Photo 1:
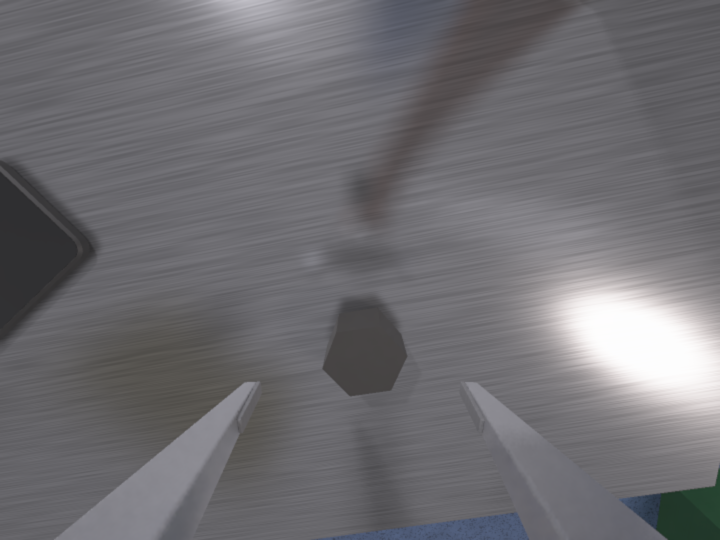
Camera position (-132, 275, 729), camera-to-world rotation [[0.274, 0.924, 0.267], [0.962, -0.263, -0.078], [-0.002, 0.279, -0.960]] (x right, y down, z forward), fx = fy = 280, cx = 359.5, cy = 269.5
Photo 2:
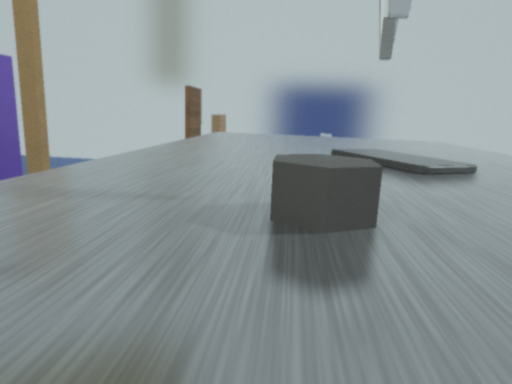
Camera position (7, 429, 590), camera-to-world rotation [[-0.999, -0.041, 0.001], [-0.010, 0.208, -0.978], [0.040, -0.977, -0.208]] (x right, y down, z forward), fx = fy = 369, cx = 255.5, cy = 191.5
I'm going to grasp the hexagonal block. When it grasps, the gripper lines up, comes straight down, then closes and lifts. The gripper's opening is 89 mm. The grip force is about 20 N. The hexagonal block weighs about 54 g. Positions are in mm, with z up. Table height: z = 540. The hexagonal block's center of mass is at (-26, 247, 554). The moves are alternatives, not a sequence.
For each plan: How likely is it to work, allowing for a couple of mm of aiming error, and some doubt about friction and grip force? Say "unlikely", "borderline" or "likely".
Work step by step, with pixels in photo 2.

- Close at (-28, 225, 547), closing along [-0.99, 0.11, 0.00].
Open fingertips: (241, 189) and (401, 199)
Their height above the table: 7 mm
Way in: clear.
The fingers overlap it by 22 mm from their tips.
They meet a corner or a slope.
That's too steep for friction to hold.
Answer: unlikely

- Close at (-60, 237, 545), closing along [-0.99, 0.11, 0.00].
Open fingertips: (298, 198) and (470, 210)
Their height above the table: 5 mm
Way in: a finger hits the hexagonal block at (300, 156).
Answer: unlikely

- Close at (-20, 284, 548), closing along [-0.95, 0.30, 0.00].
Open fingertips: (221, 207) and (443, 235)
Their height above the table: 8 mm
Way in: clear.
Between the pads: nothing. They close 6 mm to the side of it.
Answer: unlikely
